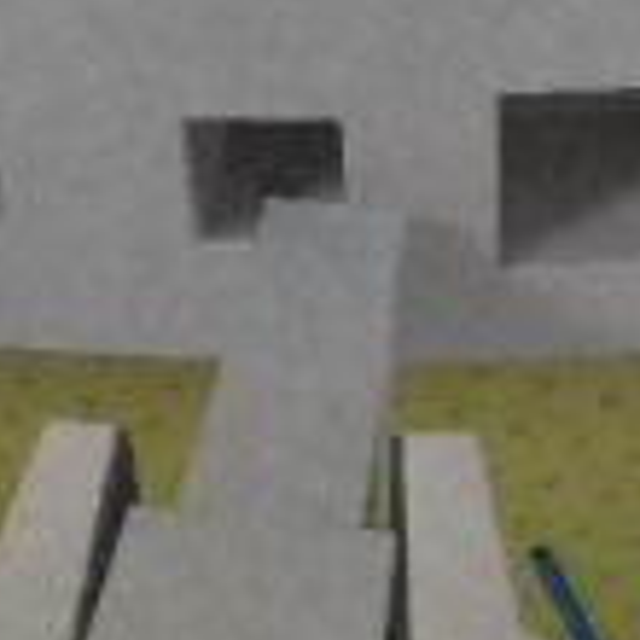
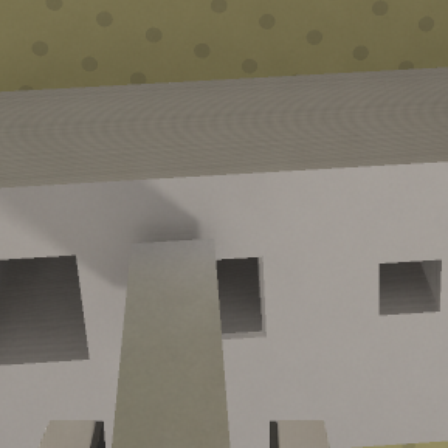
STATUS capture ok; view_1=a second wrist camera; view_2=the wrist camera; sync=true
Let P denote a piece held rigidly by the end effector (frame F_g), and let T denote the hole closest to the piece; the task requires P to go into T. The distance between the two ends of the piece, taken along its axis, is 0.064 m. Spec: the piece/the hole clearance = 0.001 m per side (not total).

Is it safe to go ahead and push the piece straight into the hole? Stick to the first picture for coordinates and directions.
No. Swing the piece's rear end 3 degrees to the right, pivoting on its tip. Roll it 2 degrees anticlockwise, as seen from its rear end. Shift the piece 8.0 mm to the left and 6.2 mm toward the viewer. Then slide it straight in.
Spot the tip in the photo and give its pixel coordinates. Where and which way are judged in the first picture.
[335, 255]
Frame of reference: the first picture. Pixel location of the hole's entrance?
[267, 186]
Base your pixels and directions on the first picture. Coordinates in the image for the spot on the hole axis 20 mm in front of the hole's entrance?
[244, 312]
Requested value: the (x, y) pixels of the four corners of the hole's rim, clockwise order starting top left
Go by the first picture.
[183, 122], [340, 123], [348, 246], [199, 244]
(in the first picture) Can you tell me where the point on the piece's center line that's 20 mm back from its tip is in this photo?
[310, 386]
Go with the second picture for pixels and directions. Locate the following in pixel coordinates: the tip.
[174, 275]
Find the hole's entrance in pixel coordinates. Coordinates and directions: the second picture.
[216, 300]
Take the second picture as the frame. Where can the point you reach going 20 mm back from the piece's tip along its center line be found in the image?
[173, 366]
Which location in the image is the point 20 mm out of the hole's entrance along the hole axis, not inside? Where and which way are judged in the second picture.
[215, 391]
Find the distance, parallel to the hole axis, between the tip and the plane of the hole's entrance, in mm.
2.2 mm
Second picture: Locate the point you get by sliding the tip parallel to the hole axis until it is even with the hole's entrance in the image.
[175, 267]
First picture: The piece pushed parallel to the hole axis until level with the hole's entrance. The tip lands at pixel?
[337, 242]
